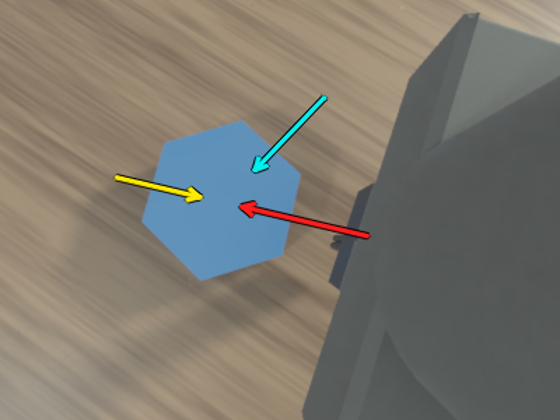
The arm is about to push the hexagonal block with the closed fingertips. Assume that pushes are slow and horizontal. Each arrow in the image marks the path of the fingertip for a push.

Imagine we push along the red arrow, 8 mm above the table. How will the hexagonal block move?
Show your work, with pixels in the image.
The push goes from (367, 236) to (242, 206).
In the image, it goes mostly left.
The center of mass is at (225, 200).
The push's line passes through the center of mass.
Pushing left, through the center of mass, slides it with almost no turn.
Answer: It slides along with almost no turn.
